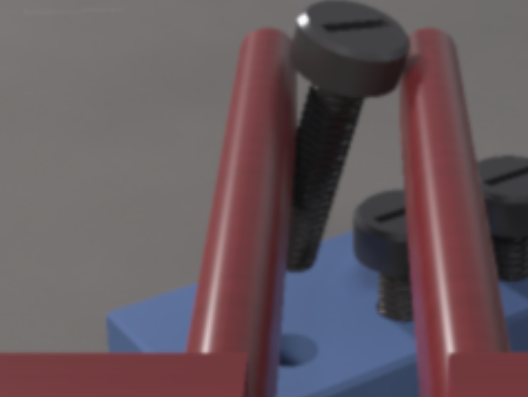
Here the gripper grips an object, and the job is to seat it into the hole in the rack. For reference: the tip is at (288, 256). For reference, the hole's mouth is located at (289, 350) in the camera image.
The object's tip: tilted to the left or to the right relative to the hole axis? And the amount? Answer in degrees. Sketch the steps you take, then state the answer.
Tip at (288, 256)
20 mm back along its center line: (334, 100)
If it were straight, that would be at (285, 85)
The difference has a component of 48.1 px to the right
At about 9.84 px/mm, that's 48.1 / 9.84 = 4.9 mm
Its top leans asin(4.9 / 20) = 14° that way, so its tip points to the left
=> 14° left

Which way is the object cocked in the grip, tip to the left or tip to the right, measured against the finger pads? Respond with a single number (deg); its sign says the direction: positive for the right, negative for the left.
-14

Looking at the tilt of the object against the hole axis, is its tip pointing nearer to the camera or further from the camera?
Further

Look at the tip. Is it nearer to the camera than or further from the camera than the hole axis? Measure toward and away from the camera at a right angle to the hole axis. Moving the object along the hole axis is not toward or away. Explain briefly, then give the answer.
Tip at (288, 256), hole at (289, 350)
Gap along the axis ≈ 8.5 mm
Pushed straight in, it lands at (289, 325)
Its miss has a component of 25.1 px further from the camera
Scale that way ≈ 5.14 px/mm
Offset = 25.1 / 5.14 = 4.9 mm
=> Further

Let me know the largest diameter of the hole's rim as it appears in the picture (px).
59

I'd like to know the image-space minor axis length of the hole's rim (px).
33

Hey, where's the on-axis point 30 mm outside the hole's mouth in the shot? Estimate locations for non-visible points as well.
(284, 91)

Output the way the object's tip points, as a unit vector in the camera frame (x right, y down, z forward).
[-0.25, 0.86, 0.45]

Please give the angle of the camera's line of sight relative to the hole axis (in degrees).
57
